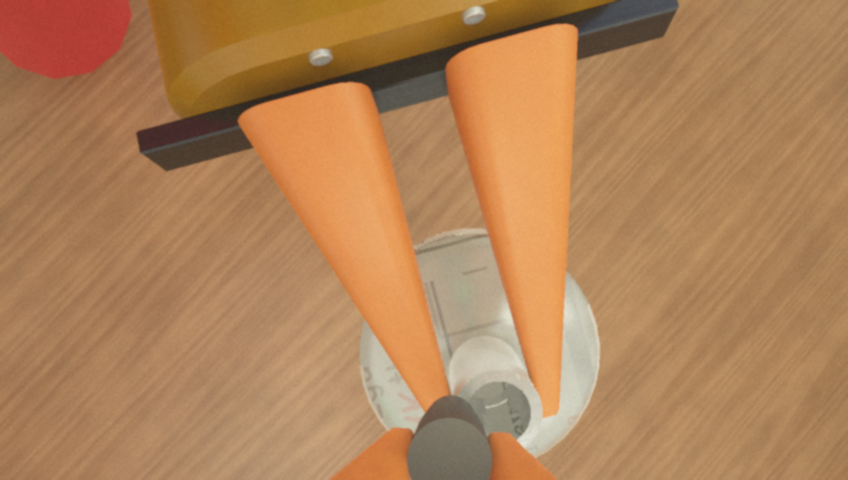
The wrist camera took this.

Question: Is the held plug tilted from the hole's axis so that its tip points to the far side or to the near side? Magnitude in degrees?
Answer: 7° to the far side

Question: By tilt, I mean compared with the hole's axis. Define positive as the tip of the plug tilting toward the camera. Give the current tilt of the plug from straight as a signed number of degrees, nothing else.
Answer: -7

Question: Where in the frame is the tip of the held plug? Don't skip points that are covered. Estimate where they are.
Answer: (451, 420)

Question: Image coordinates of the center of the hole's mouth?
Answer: (498, 413)

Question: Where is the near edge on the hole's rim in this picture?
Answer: (491, 382)

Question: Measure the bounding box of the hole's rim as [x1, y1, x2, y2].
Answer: [466, 381, 530, 445]

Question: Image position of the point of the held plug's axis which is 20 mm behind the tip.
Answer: (450, 439)

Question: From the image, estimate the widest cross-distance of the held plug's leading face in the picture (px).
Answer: 50

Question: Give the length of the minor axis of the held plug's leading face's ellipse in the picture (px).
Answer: 49

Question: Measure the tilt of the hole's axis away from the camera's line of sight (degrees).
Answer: 16

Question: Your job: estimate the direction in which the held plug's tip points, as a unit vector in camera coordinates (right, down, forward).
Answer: [0.04, 0.05, 1.00]

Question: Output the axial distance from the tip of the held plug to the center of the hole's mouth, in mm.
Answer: 0.7

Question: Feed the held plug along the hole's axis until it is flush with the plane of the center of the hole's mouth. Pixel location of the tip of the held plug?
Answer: (450, 419)

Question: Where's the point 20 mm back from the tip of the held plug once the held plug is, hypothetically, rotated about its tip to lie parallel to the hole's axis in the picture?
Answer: (454, 451)
